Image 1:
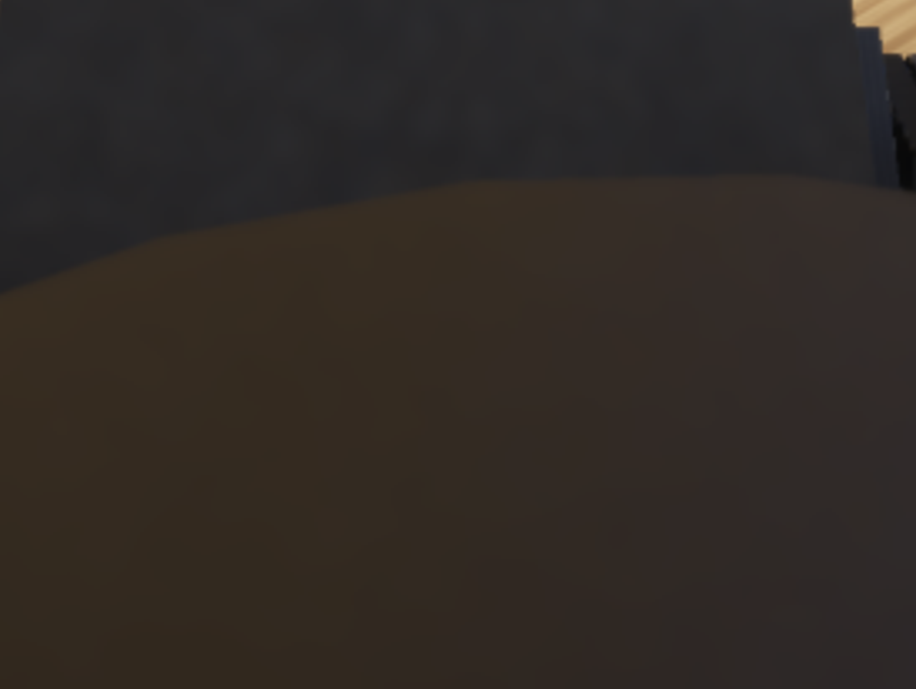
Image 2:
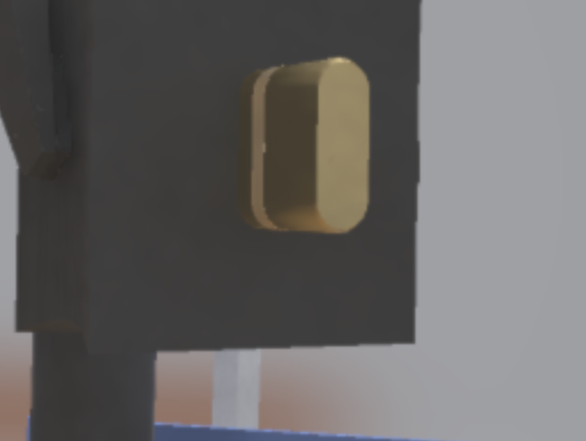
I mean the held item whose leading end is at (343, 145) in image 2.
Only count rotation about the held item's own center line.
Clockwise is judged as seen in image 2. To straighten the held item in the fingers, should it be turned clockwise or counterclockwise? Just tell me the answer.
clockwise
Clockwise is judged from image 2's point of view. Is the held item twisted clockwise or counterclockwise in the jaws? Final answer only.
counterclockwise
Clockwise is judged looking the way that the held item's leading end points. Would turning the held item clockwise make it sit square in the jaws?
no
